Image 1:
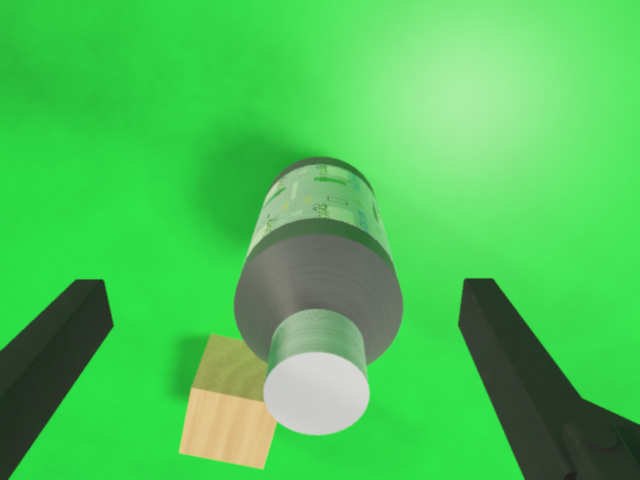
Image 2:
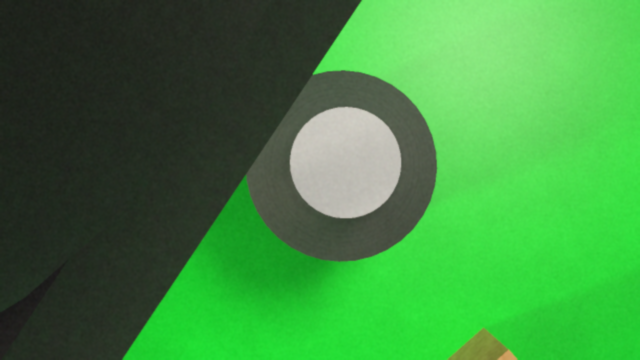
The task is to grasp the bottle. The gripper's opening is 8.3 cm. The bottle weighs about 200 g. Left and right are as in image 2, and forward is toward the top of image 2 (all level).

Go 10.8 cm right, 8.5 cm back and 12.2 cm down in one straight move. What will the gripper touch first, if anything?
The cube
